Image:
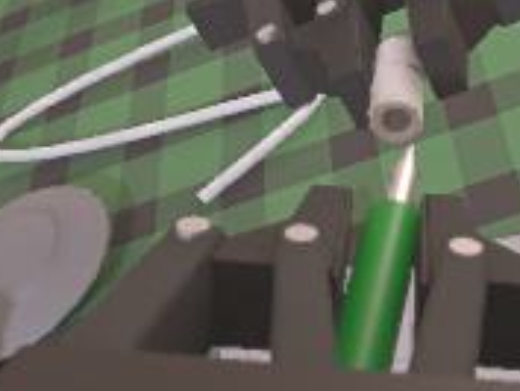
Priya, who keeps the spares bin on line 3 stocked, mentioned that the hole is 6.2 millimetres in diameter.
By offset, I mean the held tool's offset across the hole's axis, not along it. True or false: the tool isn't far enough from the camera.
True
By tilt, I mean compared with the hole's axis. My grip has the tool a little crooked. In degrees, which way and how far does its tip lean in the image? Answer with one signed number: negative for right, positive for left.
-7°
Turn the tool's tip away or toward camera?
away
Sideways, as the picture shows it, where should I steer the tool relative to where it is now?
Further left
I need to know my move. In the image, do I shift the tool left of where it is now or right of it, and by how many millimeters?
Left of it, 3.5 mm
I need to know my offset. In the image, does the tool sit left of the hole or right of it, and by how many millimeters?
Right of it, 3.5 mm
